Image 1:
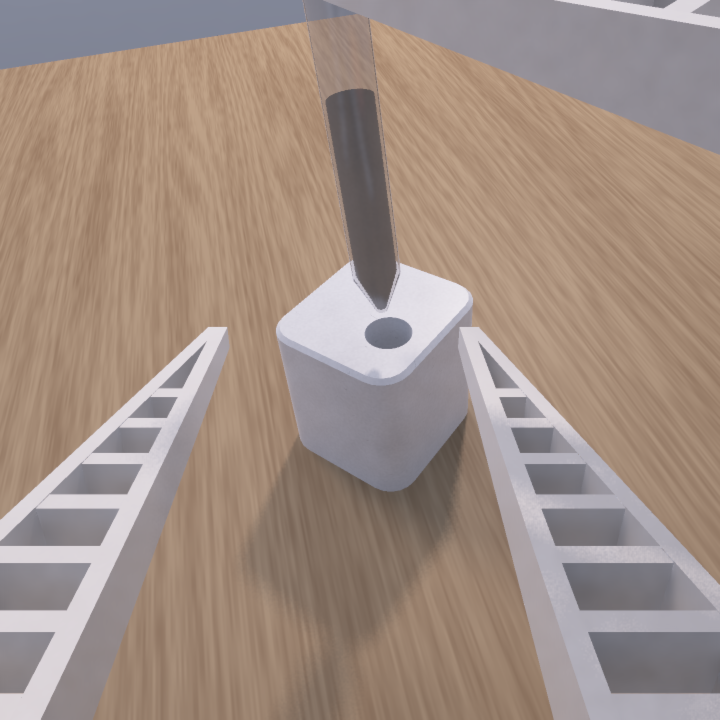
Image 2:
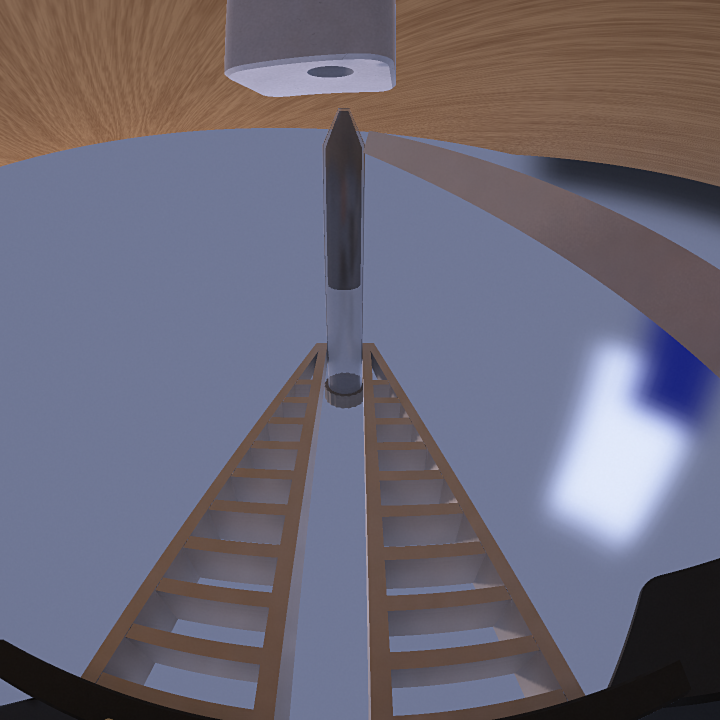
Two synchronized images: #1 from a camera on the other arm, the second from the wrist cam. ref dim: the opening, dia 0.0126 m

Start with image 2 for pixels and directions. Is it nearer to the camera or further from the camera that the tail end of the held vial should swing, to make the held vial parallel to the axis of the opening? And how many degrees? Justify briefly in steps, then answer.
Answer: Tip at (343, 108)
50 mm back along its center line: (344, 280)
If it were straight, that would be at (344, 284)
The difference has a component of 4.1 px further from the camera
At about 0.9 px/mm, that's 4.1 / 0.9 = 4.6 mm
Its tail end leans asin(4.6 / 50) = 5° that way, so its tip points nearer to the camera
Answer: 5° nearer
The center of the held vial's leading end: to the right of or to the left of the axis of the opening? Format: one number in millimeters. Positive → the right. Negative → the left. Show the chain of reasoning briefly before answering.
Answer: Tip at (343, 108), opening at (330, 72)
Gap along the axis ≈ 11.2 mm
Pushed straight in, it lands at (343, 70)
Its miss has a component of 13.3 px to the right
Scale that way ≈ 3.77 px/mm
Offset = 13.3 / 3.77 = 3.5 mm
Answer: 3.5
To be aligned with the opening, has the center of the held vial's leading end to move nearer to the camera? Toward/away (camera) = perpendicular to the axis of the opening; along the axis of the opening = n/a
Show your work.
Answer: Image 2: tip at (343, 108), opening at (330, 72)
Image 1: tip at (381, 309), opening at (388, 332)
Let g be the gap along the axis, d the offset away from image 2's camera, and s the offset to the right in image 2
s ≈ 3.5 mm
In image 2 it looks 10.2 mm out along the axis: 0.96 g + 0.27 d = 10.2
In image 1 it looks -1.2 mm across the axis (right is positive): -0.68 d - 0.74 s = -1.2
Solving: g = 11.2 mm, d = -2.0 mm
Answer: No
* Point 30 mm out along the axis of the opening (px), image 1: (381, 235)
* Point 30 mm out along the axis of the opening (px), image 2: (330, 175)
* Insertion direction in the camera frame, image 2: [0.00, -0.89, -0.45]
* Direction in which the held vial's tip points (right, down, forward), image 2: [0.01, -0.85, -0.53]
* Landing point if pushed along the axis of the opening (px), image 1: (384, 343)
